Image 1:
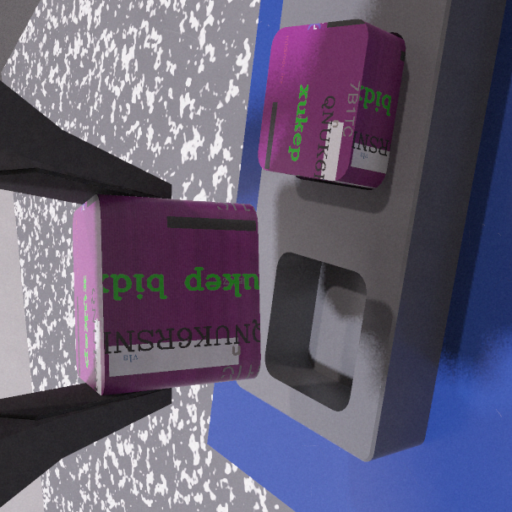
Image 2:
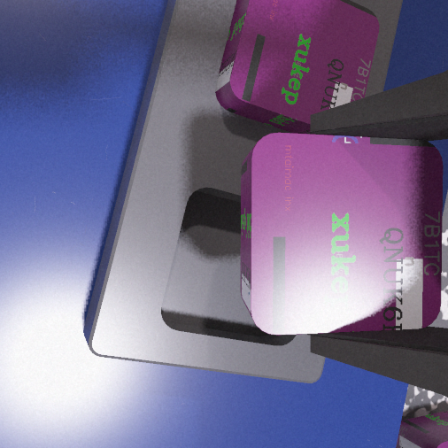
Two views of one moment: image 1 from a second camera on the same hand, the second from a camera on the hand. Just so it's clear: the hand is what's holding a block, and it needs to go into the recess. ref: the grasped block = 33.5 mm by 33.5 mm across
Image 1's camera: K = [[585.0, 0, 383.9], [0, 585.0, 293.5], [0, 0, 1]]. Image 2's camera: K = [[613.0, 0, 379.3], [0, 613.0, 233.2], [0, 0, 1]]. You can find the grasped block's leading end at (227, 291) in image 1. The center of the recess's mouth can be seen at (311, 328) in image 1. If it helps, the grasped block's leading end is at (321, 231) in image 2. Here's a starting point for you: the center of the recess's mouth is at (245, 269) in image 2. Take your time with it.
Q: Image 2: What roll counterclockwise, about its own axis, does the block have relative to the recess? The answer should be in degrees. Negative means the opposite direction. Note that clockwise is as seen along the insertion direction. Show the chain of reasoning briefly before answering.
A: Across its leading end, its midline runs from (320, 309) to (322, 152)
Matched to the recess, that would run from (302, 308) to (339, 155)
So it's rolled about 13° counterclockwise
Answer: 13
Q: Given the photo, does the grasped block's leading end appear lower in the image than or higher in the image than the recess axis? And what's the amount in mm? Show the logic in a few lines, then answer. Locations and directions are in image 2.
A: Leading end at (321, 231), recess at (245, 269)
Gap along the axis ≈ 29.1 mm
Pushed straight in, it lands at (275, 230)
Its miss has a component of 41.6 px up in the image
Scale that way ≈ 3.98 px/mm
Offset = 41.6 / 3.98 = 10.5 mm
Answer: higher, 10.5 mm
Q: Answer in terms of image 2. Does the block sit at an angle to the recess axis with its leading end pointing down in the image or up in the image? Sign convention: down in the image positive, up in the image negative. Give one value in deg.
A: -2
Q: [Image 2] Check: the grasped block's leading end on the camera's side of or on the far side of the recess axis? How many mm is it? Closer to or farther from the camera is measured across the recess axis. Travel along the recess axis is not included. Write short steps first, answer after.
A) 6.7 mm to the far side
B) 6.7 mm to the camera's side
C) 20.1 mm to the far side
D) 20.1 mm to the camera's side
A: Image 2: leading end at (321, 231), recess at (245, 269)
Image 1: leading end at (227, 291), recess at (311, 328)
Let g be the gap along the axis, d the offset away from image 2's camera, and s the offset downward in image 2
s ≈ -10.4 mm
In image 2 it looks 13.7 mm out along the axis: 0.29 g + 0.95 d + 0.11 s = 13.7
In image 1 it looks 16.8 mm out along the axis: 0.77 g - 0.63 d + 0.13 s = 16.8
Solving: g = 29.1 mm, d = 6.7 mm
Answer: A
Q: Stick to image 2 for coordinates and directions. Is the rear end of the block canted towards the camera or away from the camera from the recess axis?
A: towards
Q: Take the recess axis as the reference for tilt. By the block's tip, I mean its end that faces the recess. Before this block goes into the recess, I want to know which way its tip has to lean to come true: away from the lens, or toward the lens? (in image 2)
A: Toward the lens
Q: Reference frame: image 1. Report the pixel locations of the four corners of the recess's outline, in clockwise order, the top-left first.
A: (279, 248), (369, 275), (346, 417), (262, 371)
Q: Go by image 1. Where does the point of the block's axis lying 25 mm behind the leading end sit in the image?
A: (96, 294)
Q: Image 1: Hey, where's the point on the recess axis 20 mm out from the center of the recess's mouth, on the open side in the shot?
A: (244, 333)
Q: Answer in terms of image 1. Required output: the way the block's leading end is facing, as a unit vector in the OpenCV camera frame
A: [0.82, -0.02, 0.57]
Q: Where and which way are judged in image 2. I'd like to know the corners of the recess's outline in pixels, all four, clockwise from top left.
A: (191, 182), (323, 217), (294, 348), (156, 327)
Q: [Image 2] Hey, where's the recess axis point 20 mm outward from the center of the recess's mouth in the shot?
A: (271, 274)
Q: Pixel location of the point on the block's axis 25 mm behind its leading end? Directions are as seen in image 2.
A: (348, 234)
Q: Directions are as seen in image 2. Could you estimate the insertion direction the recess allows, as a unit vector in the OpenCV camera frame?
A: [-0.48, -0.01, 0.88]
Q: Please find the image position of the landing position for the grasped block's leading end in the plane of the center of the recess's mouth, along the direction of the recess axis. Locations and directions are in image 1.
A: (331, 290)
